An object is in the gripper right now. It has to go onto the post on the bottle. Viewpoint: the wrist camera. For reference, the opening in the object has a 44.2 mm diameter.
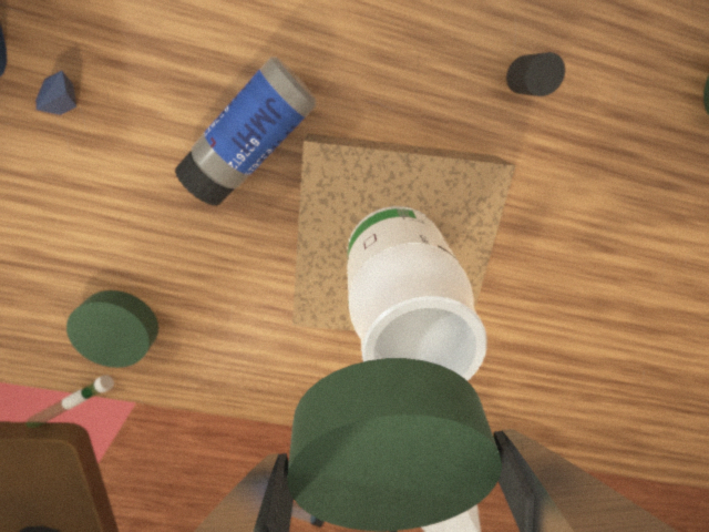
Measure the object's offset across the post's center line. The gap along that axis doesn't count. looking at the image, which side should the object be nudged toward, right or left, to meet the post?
right
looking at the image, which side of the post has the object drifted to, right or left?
left
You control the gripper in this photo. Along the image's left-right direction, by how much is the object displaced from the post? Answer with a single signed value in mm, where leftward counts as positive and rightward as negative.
+15.2 mm
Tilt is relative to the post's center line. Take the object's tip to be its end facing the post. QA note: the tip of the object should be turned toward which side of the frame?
Left
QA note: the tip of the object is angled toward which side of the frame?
Right
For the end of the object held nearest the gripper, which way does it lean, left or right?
left
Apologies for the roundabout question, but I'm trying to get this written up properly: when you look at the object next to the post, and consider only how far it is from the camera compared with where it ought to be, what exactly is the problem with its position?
It's too close to the camera
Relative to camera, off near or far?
Near
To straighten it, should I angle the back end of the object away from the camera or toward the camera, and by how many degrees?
Toward the camera, 8 degrees
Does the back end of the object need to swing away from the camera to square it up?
No
